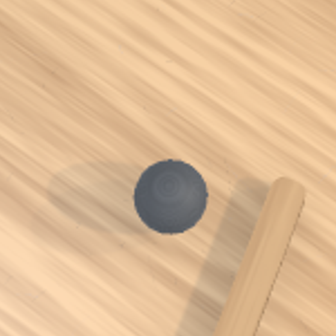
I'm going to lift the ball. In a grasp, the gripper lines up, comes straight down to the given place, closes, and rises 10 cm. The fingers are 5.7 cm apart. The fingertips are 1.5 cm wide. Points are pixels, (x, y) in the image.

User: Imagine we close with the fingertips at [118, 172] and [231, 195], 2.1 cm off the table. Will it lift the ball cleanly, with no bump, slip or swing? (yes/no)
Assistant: yes
